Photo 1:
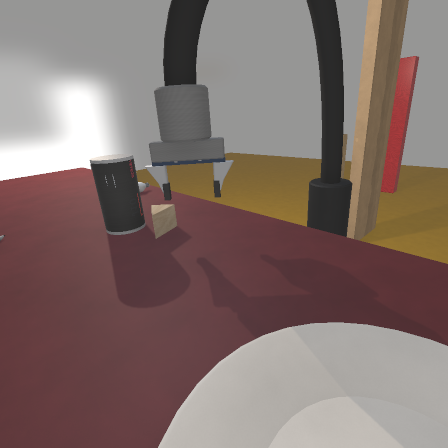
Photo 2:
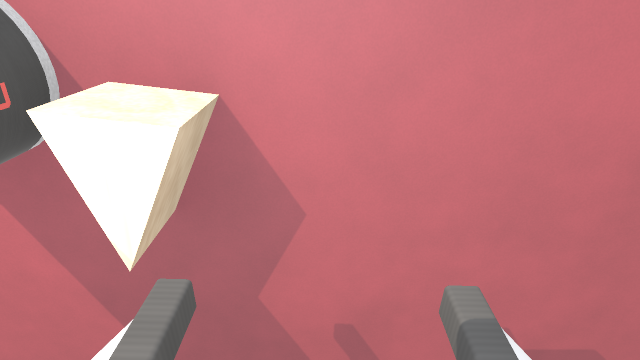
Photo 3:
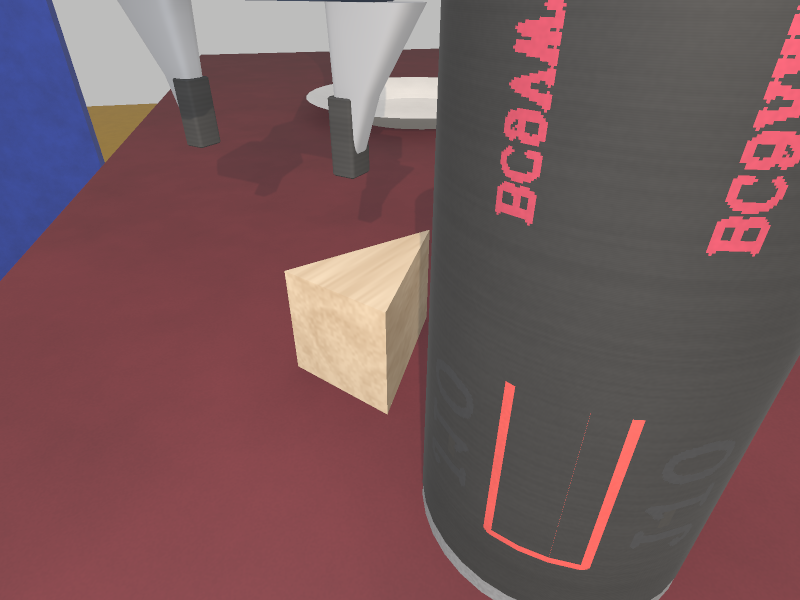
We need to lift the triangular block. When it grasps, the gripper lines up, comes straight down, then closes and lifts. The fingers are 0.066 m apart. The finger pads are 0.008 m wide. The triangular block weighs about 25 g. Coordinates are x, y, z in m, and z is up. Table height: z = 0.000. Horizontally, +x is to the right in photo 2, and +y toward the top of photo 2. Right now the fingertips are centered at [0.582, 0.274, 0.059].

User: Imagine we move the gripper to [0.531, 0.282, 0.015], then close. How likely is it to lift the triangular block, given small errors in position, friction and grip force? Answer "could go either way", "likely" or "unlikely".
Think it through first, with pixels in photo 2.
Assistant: Open fingertips: [95, 187] and [271, 191]
Their height above the table: 0.015 m
Way in: clear.
The fingers overlap it by 0.024 m from their tips.
Width at the pads: 0.016 m
Once gripped, the pads press on it about 20° from head-on.
Weight: about 25 g
Center of mass: [145, 152], 0.016 m horizontally from the middle of where it's gripped
The pads can hold that.
Answer: likely
